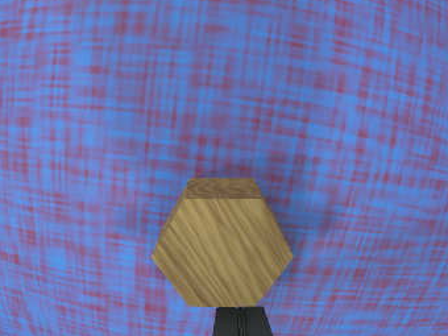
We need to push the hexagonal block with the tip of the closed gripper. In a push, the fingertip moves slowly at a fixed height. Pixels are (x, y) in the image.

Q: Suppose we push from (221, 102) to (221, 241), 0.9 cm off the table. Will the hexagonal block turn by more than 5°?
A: No
